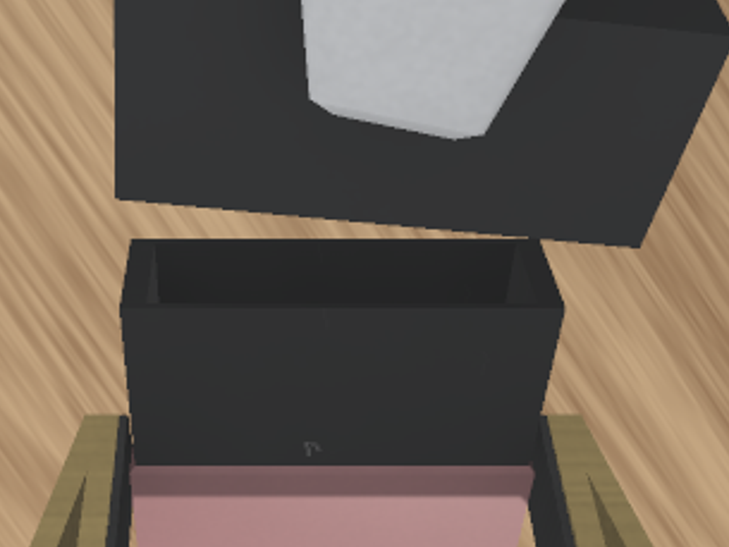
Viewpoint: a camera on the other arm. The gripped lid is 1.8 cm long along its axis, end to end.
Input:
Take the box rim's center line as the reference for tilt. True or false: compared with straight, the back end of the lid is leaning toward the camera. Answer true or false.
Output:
true
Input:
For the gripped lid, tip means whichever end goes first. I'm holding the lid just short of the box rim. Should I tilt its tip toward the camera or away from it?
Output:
Toward the camera.
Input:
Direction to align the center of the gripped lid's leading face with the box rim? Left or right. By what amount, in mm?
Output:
left, 2.6 mm
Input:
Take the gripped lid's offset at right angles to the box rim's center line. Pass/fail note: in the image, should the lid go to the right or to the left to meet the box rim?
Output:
To the left
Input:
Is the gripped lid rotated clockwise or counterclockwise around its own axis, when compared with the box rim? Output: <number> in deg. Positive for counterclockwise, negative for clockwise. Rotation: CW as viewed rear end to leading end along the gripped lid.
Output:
-1
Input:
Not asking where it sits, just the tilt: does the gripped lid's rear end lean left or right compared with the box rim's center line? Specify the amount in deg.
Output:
right, 6°
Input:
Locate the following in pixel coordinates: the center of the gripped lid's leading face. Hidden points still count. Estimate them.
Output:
(375, 171)
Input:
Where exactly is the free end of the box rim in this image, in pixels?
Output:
(338, 272)
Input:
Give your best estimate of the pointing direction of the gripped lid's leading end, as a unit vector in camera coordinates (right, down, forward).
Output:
[-0.10, 0.64, 0.76]
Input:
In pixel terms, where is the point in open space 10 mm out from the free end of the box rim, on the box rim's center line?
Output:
(344, 170)
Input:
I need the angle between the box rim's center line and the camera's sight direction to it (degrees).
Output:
58°
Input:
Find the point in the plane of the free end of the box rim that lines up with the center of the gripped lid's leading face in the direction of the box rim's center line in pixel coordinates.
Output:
(367, 273)
